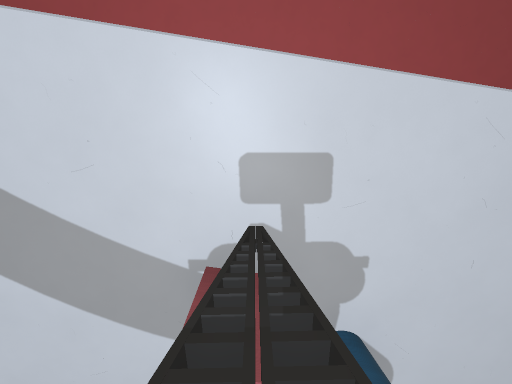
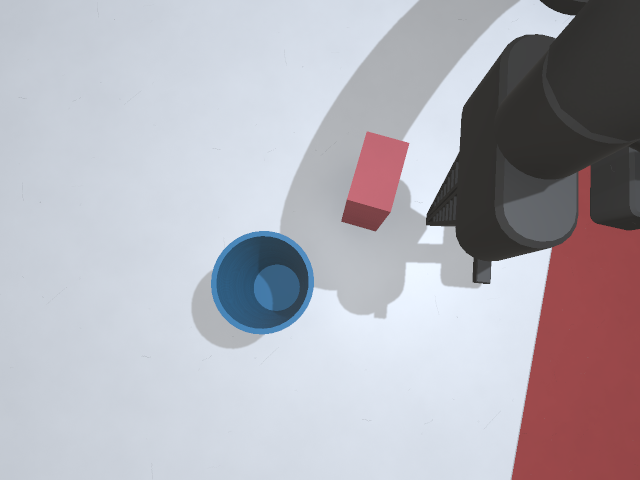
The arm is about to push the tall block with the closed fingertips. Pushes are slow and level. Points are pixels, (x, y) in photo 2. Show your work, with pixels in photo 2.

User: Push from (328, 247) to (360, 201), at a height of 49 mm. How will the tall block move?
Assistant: Center of mass: (371, 186)
The line of the push goes through the center of mass.
That leaves almost no lever to turn it.
Answer: It slides along with almost no turn.
